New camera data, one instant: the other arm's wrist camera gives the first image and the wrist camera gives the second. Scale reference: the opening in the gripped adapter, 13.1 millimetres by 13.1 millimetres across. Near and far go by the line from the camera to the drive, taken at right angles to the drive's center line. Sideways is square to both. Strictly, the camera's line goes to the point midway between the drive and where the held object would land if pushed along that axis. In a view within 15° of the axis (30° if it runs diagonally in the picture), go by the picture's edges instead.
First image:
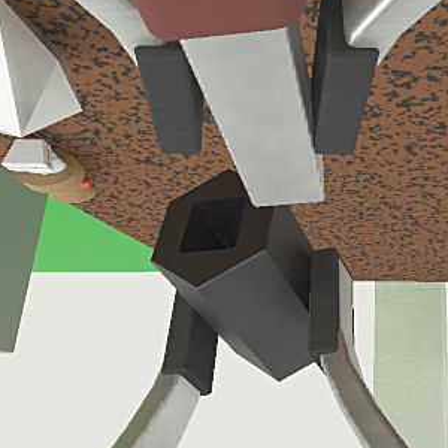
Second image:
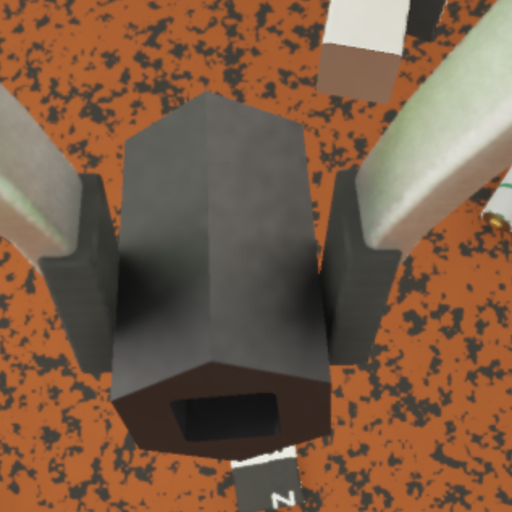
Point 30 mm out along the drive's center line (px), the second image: (328, 238)
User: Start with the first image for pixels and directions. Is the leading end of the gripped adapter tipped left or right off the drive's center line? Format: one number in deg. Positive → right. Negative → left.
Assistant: -6
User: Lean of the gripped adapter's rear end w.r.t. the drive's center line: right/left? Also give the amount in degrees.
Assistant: Right, 6°
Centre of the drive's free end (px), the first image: (287, 171)
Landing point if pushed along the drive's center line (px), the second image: (245, 56)
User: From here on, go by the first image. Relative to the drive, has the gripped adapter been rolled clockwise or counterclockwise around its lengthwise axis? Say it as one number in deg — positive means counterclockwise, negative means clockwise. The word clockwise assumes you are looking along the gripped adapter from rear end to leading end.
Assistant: +6
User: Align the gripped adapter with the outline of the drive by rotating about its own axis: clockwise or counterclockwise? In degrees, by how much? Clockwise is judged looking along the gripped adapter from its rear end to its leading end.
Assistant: Clockwise, 6°
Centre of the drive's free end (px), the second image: (356, 74)
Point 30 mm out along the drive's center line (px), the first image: (307, 234)
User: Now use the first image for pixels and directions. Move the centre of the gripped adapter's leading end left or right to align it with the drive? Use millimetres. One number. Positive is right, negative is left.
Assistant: +17.1
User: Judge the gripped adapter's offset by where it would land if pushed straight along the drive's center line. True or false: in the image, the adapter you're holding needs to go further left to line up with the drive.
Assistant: False
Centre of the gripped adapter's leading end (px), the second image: (220, 168)
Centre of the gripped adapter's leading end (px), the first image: (213, 224)
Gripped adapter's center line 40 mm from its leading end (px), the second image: (227, 393)
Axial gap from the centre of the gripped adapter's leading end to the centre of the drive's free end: 21.2 mm
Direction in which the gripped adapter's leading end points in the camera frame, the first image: [-0.36, -0.65, -0.67]
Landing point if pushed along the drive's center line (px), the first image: (185, 179)
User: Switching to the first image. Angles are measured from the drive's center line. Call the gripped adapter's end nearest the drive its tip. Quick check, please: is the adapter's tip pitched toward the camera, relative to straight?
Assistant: No
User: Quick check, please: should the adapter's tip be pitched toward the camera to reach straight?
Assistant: Yes
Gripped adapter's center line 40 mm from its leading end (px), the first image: (283, 316)
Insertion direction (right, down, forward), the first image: [-0.15, -0.48, -0.86]
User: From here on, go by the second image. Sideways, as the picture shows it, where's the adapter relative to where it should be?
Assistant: Too far left
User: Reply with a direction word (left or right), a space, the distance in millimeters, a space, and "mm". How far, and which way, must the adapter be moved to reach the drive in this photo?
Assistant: right 18.6 mm
